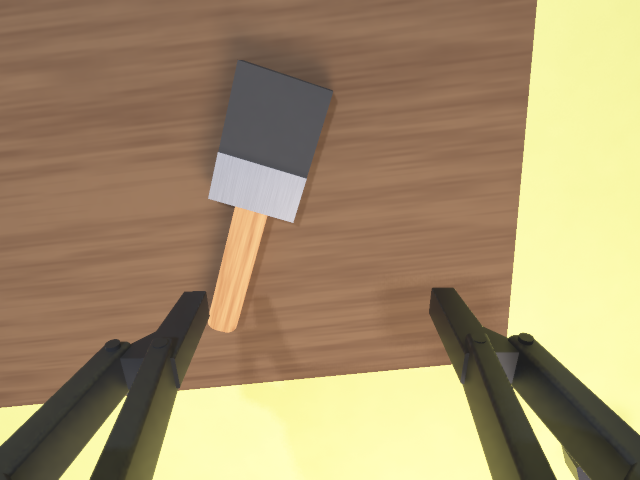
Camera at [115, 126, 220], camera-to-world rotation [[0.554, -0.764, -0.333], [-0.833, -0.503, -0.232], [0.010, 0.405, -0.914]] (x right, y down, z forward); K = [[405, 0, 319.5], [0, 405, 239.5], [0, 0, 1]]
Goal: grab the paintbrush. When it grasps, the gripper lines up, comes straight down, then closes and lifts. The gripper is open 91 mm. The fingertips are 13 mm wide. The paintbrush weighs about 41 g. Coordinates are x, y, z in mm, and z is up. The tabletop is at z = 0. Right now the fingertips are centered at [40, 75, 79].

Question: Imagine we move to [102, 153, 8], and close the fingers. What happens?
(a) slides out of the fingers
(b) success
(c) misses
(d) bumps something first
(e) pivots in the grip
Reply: a

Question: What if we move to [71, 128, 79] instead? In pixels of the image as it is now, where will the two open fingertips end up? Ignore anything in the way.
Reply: [113, 170] and [370, 166]

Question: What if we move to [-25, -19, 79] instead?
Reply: [312, 477] and [488, 474]

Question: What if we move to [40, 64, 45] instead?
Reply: [243, 276] and [428, 273]

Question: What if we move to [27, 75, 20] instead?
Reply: [223, 262] and [387, 260]
